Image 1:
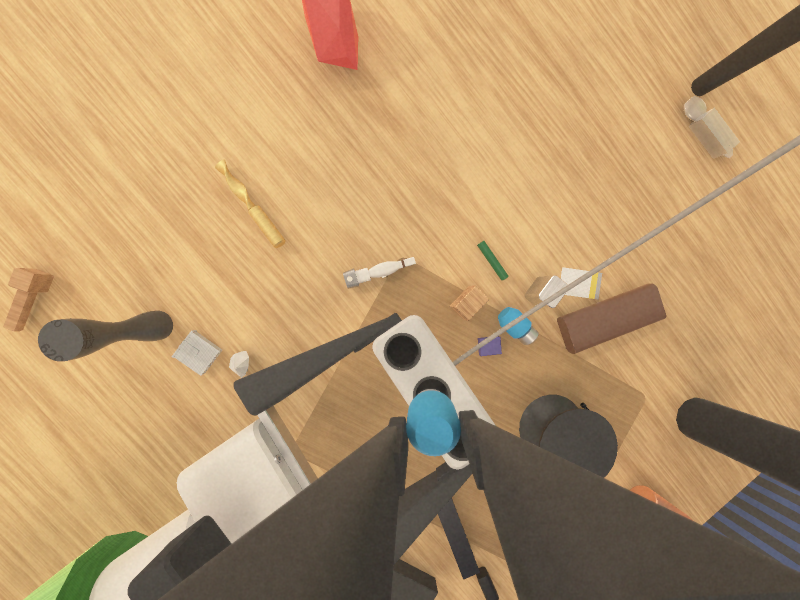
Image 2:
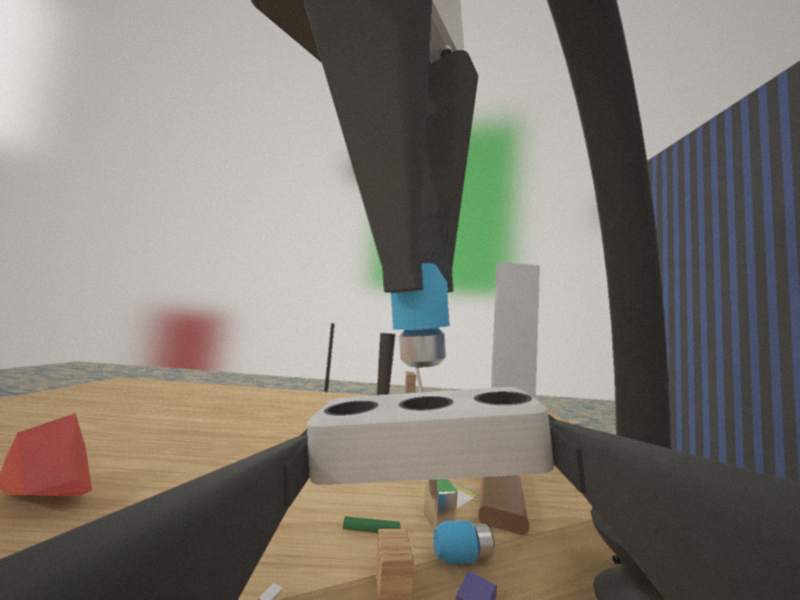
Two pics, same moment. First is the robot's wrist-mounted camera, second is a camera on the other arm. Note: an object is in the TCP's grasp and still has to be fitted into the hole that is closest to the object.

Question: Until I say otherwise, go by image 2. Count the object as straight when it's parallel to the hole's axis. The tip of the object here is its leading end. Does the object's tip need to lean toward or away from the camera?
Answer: It needs to lean toward the camera.
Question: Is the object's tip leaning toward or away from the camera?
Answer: It's leaning away from the camera.
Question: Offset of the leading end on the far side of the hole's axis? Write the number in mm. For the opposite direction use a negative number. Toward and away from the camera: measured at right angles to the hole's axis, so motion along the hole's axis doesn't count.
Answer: -2.1
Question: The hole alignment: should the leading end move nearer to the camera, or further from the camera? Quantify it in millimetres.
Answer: 2.1 mm further
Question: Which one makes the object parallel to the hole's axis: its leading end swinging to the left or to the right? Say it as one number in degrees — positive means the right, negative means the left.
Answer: 0.8
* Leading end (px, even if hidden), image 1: (430, 405)
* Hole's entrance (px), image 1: (431, 395)
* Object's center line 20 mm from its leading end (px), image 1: (432, 419)
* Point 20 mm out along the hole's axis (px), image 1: (434, 405)
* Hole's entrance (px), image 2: (425, 402)
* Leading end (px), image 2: (423, 364)
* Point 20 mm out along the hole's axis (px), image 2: (421, 349)
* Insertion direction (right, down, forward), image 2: [0.08, 0.99, -0.08]
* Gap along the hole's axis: 14.6 mm
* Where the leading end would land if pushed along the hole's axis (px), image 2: (427, 404)
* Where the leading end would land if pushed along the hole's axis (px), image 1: (429, 398)
